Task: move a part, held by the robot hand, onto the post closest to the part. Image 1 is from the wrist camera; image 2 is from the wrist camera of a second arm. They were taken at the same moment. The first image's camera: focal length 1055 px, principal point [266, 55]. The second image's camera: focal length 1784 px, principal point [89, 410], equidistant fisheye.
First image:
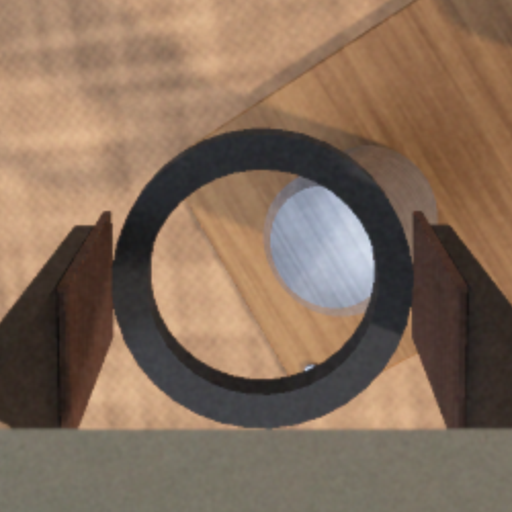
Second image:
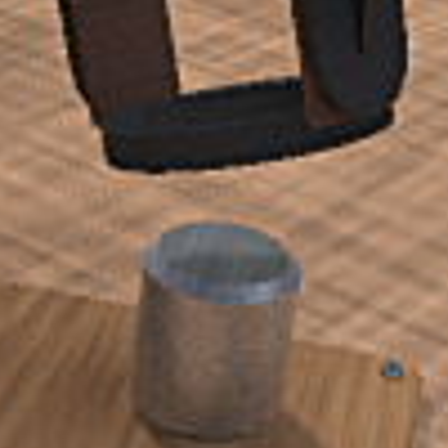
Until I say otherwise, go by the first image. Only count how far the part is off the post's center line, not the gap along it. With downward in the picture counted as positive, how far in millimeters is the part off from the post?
-1.5 mm
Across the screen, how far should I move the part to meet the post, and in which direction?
3.2 mm to the right
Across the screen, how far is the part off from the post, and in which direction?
3.2 mm to the left
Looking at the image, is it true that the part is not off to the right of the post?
Yes
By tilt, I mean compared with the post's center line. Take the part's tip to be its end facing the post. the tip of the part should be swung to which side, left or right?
right
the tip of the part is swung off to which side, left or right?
left
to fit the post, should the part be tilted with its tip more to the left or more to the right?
right
